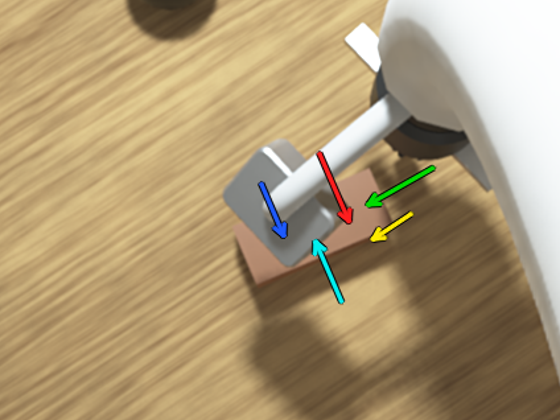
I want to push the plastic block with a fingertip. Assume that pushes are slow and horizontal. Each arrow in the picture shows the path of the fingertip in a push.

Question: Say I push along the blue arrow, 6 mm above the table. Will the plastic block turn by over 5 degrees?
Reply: Yes
